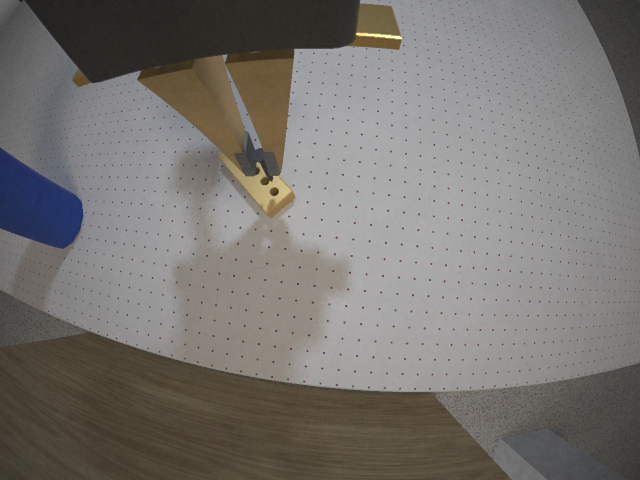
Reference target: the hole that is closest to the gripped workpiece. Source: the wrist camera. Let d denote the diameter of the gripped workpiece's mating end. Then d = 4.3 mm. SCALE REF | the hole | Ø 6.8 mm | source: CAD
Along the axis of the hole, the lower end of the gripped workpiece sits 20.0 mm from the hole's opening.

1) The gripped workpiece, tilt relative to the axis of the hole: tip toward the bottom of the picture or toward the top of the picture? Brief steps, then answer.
Tip at [272, 181]
30 mm back along its center line: [264, 164]
If it were straight, that would be at [263, 167]
The difference has a component of 2.5 px toward the top of the picture
At about 1.4 px/mm, that's 2.5 / 1.4 = 1.8 mm
Its tail end leans asin(1.8 / 30) = 3° that way, so its tip points toward the bottom of the picture
So: down

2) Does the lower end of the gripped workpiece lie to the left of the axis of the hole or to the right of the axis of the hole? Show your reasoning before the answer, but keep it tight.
Tip at [272, 181], hole at [274, 191]
Gap along the axis ≈ 20.0 mm
Pushed straight in, it lands at [276, 189]
Its miss has a component of 2.3 px right
Scale that way ≈ 1.2 px/mm
Offset = 2.3 / 1.2 = 1.9 mm
So: right

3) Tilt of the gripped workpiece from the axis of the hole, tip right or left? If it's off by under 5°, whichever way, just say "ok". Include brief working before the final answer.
Tip at [272, 181]
30 mm back along its center line: [264, 164]
If it were straight, that would be at [263, 167]
The difference has a component of 0.5 px right
At about 1.48 px/mm, that's 0.5 / 1.48 = 0.3 mm
Its tail end leans asin(0.3 / 30) = 1° that way, so its tip points left
So: ok

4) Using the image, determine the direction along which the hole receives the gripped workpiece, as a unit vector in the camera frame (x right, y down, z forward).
[0.03, 0.13, 0.99]

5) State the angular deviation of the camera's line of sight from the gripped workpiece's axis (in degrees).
24°

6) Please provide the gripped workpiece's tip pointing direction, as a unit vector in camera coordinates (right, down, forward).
[0.02, 0.19, 0.98]

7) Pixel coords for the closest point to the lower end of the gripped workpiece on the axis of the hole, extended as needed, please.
[269, 184]

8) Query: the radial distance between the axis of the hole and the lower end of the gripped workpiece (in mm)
2.9 mm
